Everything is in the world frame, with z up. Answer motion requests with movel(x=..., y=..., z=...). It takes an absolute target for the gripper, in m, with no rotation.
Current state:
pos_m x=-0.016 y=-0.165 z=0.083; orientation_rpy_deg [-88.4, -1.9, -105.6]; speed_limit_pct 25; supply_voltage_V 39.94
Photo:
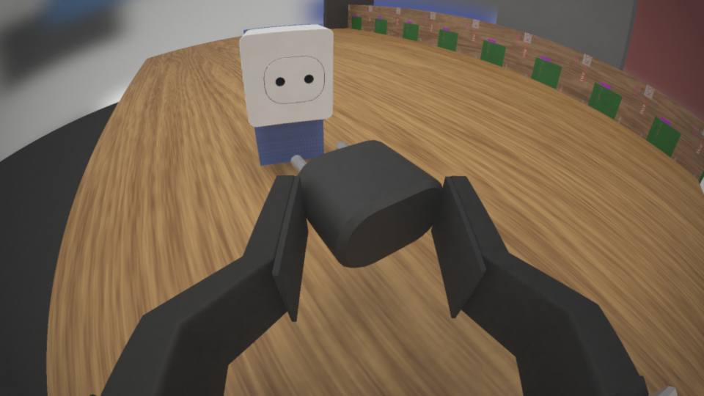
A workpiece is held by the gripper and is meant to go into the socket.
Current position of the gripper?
x=-0.016 y=-0.165 z=0.083
